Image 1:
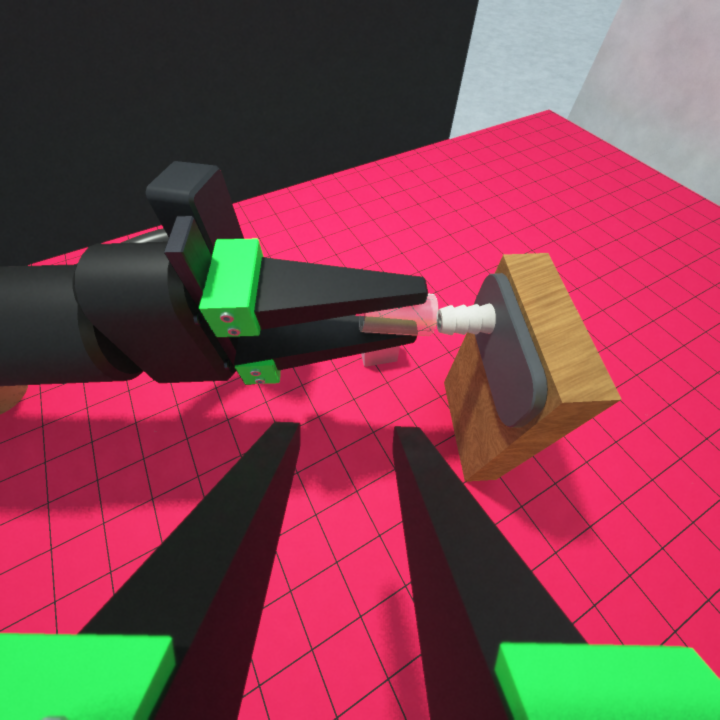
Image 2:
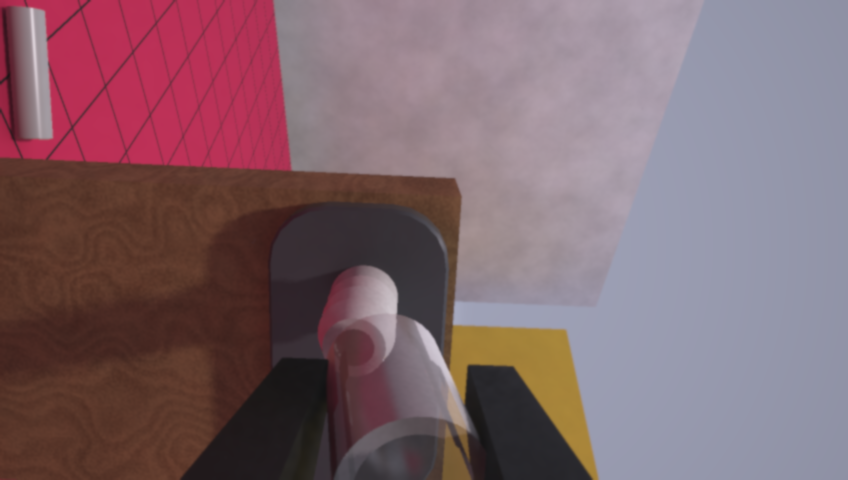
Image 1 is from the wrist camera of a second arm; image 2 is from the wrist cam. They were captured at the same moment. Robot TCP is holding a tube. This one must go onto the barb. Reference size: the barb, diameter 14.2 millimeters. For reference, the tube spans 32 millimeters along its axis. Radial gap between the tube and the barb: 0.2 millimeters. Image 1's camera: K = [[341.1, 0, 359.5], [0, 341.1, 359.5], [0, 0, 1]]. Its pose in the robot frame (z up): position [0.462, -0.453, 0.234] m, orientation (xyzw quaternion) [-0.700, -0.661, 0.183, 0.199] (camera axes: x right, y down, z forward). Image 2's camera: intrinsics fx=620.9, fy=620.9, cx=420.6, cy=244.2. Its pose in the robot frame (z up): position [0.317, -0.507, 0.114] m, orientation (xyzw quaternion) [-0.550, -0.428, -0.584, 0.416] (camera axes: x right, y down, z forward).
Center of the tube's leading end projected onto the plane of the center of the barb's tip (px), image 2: x=384, y=352
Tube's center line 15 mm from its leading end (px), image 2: x=395, y=414
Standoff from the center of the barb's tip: 5 mm
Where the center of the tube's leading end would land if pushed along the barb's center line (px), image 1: x=441, y=314
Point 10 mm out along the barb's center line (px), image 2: x=348, y=376
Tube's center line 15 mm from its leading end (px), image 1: x=398, y=312
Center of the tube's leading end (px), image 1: x=430, y=315
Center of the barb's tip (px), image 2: x=354, y=347
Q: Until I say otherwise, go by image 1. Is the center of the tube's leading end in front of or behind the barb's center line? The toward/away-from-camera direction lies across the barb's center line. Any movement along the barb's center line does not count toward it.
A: In front
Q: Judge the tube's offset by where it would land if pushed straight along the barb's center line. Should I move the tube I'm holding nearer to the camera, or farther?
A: I should move it farther.
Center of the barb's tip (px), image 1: x=439, y=321
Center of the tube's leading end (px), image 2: x=383, y=366
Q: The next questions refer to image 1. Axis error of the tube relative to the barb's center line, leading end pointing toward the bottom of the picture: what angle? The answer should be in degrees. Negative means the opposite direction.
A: 6.3
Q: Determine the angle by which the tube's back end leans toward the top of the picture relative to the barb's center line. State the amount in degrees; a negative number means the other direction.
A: 6.3
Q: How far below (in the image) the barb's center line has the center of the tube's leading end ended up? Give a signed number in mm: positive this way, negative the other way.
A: -3
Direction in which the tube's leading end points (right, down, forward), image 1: [0.99, 0.05, 0.16]
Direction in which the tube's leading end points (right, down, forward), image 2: [-0.17, -0.27, 0.95]
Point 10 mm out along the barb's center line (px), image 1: x=418, y=321
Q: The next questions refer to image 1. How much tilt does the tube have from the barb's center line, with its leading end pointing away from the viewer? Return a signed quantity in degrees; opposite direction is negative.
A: 6.4
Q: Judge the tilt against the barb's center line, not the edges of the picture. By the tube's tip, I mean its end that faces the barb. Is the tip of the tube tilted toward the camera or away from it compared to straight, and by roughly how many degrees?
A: Away from the camera, 6.4°
